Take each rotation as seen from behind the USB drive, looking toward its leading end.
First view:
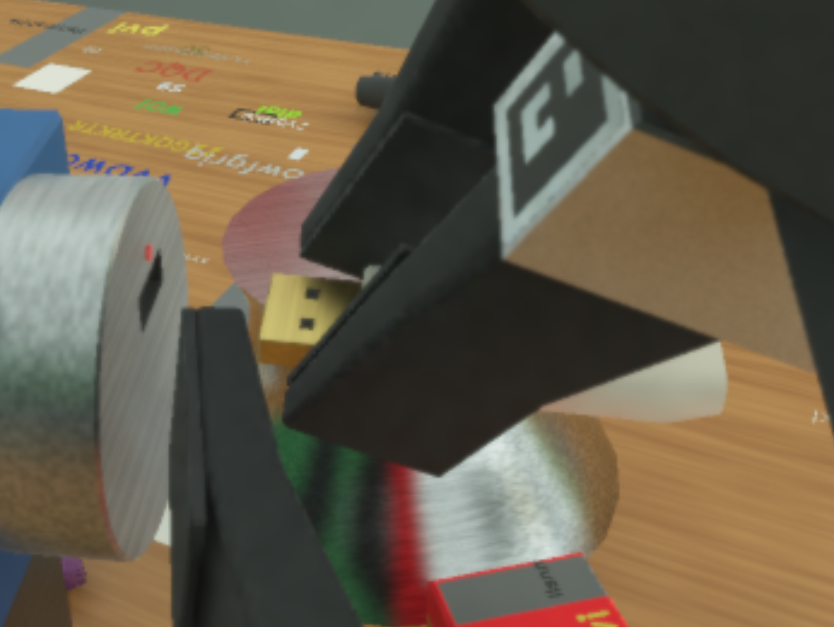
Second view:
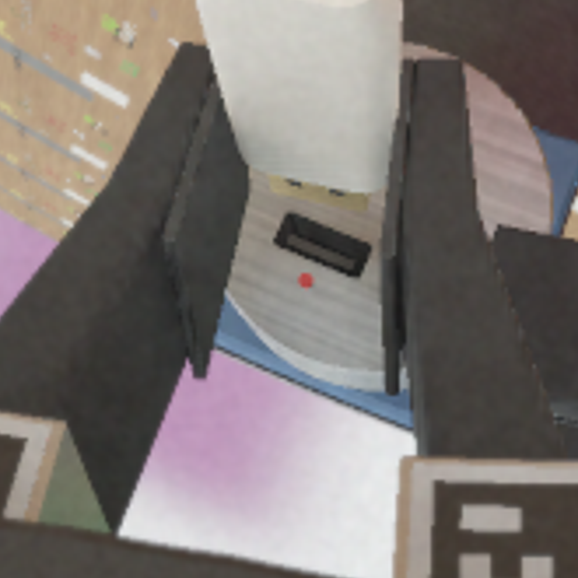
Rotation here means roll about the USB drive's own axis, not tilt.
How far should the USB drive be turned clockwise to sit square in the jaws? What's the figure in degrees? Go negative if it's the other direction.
-8
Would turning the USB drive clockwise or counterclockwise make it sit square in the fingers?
counterclockwise
